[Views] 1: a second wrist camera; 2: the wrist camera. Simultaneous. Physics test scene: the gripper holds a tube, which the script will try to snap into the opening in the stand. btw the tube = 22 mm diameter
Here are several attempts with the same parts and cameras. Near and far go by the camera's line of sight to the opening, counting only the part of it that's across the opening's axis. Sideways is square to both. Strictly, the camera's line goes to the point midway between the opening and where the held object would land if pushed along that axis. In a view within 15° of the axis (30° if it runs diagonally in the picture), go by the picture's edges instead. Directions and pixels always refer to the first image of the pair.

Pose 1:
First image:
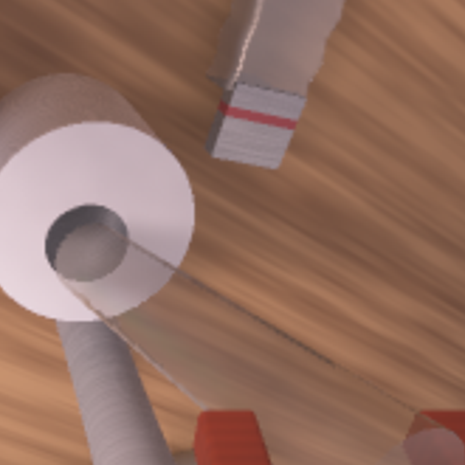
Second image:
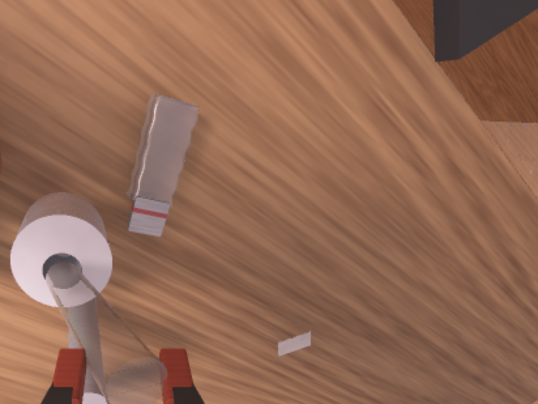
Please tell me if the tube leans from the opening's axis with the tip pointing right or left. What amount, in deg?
left, 15.8 deg
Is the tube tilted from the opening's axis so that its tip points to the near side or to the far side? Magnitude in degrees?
far side, 2.9 deg

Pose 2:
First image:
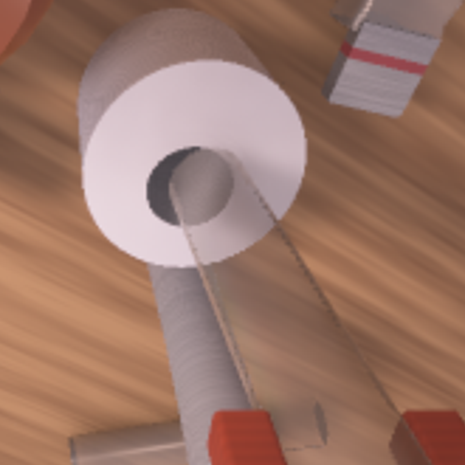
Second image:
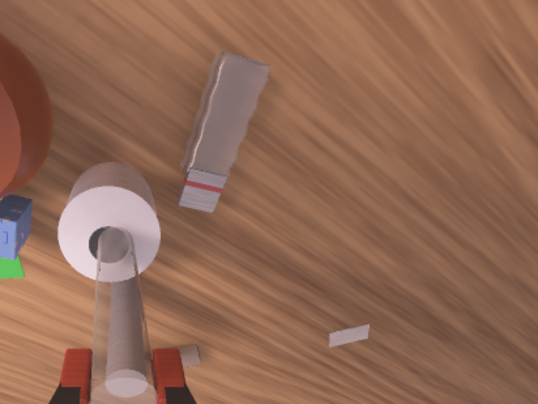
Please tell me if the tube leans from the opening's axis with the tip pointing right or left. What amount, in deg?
left, 2.2 deg
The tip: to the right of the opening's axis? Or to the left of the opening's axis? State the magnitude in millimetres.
right, 5 mm

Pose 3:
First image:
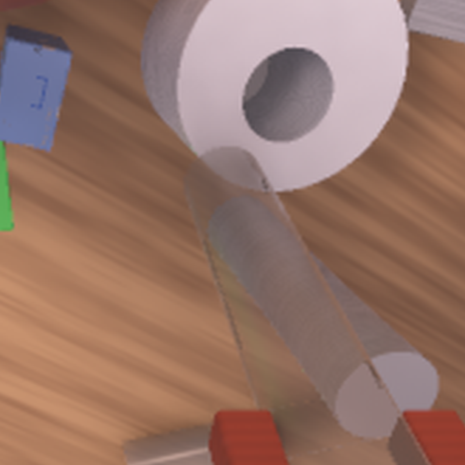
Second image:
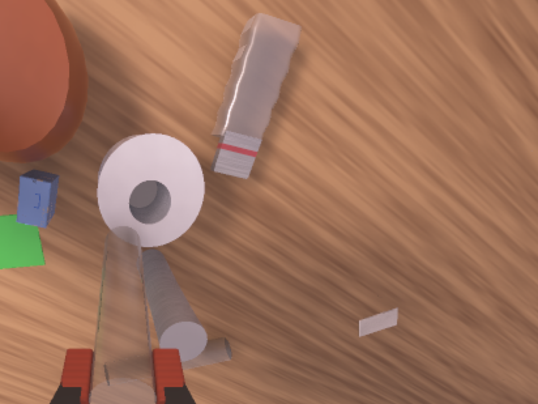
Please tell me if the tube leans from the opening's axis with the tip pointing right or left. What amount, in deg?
right, 3.6 deg
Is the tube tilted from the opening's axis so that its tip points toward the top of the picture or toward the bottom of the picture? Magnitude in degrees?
up, 9.0 deg
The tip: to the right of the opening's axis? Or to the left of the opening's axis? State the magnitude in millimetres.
left, 16 mm

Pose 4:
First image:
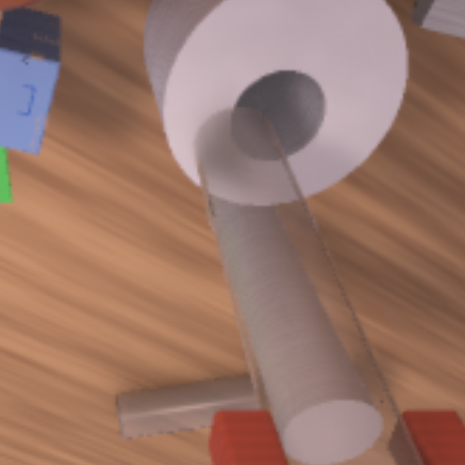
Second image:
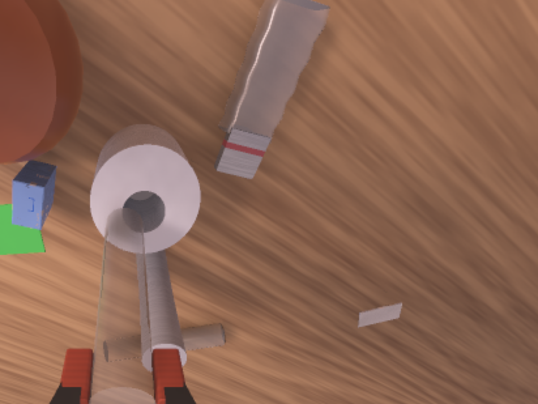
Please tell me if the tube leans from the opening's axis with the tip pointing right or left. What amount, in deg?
right, 3.1 deg
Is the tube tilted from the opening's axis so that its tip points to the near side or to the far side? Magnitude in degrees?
near side, 3.8 deg
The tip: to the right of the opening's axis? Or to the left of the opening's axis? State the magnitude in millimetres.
left, 13 mm

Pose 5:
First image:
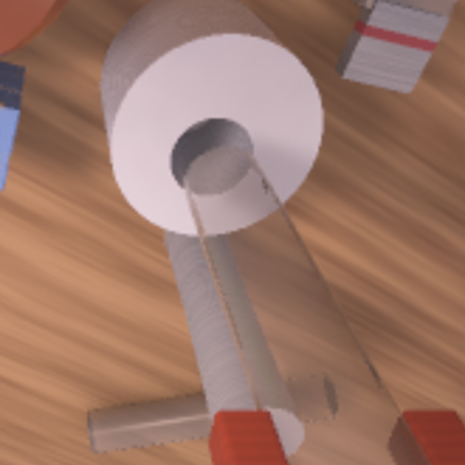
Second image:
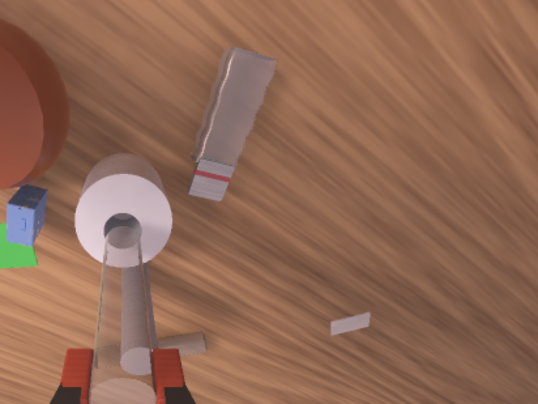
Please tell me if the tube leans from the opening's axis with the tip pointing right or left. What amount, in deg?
0.0 deg
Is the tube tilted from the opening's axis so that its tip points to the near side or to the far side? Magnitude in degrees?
0.0 deg
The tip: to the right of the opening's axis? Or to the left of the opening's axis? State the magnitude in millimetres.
0 mm
